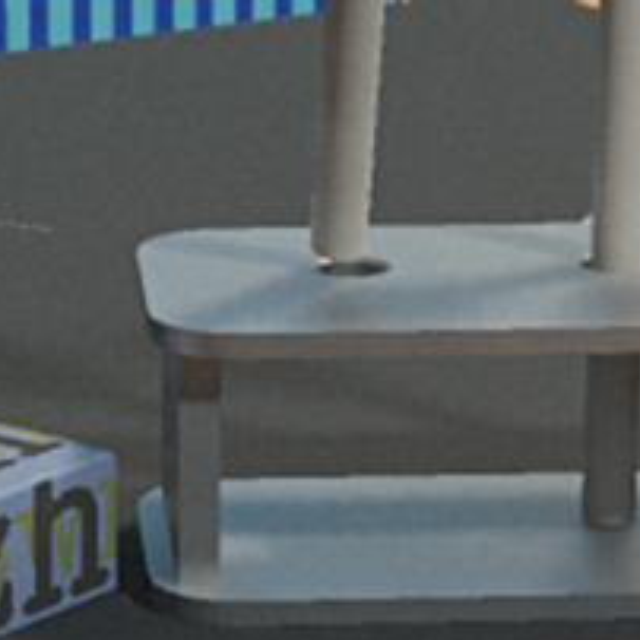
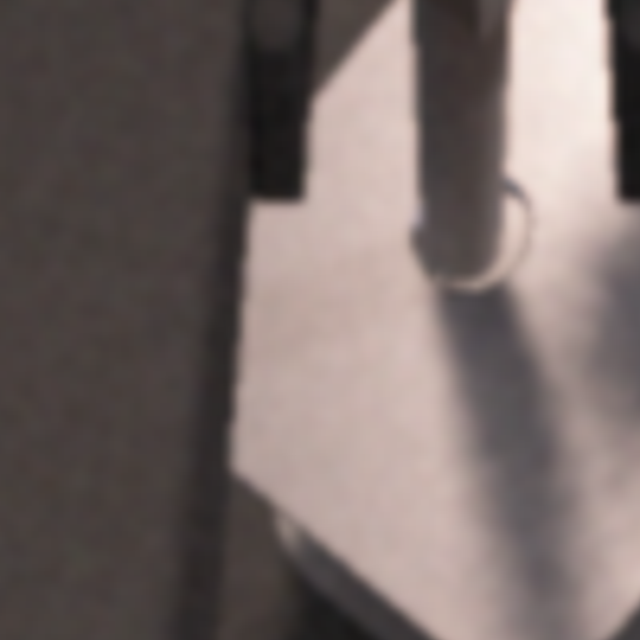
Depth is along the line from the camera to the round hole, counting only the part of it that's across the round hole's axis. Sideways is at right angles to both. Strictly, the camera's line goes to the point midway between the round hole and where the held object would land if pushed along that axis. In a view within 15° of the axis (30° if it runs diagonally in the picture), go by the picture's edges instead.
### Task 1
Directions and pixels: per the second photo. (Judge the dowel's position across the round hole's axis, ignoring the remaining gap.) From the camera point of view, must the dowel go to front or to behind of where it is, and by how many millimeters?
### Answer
To behind, 1.2 mm
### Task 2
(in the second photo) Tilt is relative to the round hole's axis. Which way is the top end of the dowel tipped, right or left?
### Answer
It's tipped right.
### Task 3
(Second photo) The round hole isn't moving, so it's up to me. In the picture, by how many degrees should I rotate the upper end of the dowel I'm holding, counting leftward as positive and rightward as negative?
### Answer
8°
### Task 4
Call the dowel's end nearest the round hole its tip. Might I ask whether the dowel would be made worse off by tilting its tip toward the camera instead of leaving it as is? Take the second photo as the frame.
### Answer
No
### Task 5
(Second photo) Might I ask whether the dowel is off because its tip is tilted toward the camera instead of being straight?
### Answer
No
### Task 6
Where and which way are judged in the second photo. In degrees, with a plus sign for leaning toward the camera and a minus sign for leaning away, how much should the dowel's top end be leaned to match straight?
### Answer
-17°
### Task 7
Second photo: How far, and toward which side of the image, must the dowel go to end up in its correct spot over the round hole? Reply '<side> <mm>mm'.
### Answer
right 0.7mm
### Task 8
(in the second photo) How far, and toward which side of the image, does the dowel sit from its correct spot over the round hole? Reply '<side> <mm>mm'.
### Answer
left 0.7mm
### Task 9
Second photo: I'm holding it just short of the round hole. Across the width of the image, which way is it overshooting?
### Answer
To the left.
